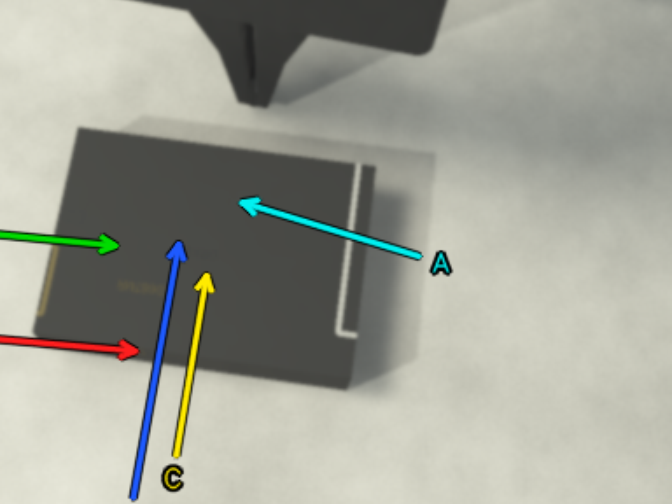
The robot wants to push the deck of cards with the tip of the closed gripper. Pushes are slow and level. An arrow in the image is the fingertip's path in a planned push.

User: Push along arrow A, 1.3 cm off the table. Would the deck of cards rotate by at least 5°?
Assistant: Yes

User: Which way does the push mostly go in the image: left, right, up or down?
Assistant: left
